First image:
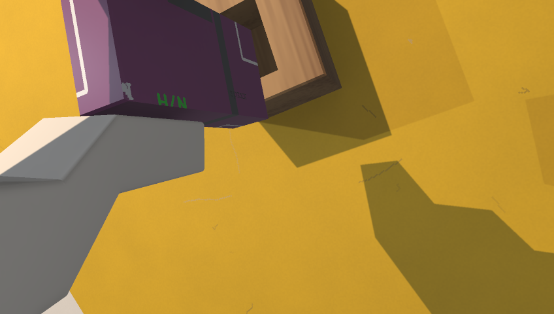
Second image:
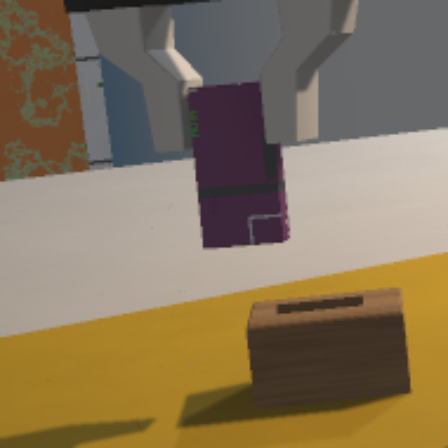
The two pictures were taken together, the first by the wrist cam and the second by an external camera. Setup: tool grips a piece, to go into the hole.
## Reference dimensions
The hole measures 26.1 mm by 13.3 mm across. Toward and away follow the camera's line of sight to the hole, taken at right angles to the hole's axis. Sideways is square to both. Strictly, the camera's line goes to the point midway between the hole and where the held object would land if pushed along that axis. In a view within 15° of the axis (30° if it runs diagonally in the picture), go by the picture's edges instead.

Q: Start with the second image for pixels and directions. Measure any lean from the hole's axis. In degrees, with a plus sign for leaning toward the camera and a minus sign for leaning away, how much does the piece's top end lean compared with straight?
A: -5°
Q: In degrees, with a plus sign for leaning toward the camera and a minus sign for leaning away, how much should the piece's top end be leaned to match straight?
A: +5°
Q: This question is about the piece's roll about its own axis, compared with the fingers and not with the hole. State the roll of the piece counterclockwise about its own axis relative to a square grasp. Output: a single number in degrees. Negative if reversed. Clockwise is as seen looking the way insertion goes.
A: 12
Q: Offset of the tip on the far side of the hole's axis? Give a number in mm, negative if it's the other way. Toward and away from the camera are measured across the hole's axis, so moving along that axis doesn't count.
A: -1
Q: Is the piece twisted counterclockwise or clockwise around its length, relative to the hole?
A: clockwise
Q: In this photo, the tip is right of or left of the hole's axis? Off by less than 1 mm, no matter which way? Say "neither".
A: left
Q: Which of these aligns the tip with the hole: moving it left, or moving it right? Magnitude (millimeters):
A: right, 19 mm
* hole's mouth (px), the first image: (247,40)
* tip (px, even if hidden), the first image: (242,80)
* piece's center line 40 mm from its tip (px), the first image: (125,47)
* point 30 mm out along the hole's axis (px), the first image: (197,8)
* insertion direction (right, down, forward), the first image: [0.36, -0.01, 0.93]
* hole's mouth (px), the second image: (319,305)
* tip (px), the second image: (247,244)
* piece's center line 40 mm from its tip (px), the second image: (233,108)
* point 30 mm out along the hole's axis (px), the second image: (308,206)
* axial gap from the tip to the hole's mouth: 21 mm
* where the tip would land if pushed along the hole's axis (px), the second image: (255,313)
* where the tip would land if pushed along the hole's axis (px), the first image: (271,92)
